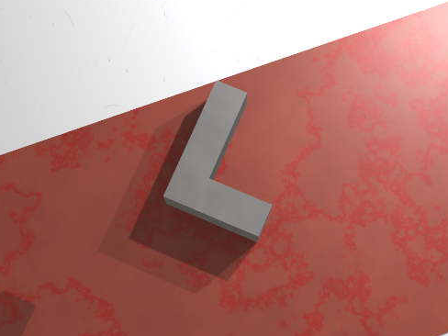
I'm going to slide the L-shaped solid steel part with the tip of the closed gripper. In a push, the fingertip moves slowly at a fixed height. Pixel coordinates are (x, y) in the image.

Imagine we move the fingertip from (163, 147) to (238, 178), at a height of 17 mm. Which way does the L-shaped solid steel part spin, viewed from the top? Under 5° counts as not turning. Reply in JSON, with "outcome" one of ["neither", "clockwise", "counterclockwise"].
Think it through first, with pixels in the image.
In the image, it goes mostly right.
The center of mass is at (215, 169).
The push's line passes through the center of mass.
Pushing right, through the center of mass, slides it with almost no turn.
Answer: {"outcome": "neither"}
